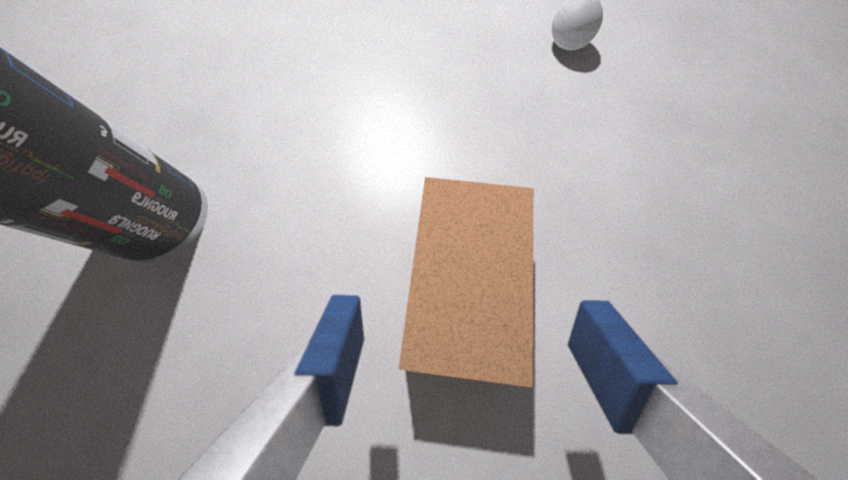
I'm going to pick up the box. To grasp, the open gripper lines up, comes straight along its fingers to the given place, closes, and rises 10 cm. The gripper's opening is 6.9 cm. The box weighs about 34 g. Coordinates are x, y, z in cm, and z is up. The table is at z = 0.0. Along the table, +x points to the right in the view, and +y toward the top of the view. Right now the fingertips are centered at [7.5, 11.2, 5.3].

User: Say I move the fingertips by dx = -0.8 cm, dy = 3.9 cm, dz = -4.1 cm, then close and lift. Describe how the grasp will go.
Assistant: A finger hits the box on the way in.
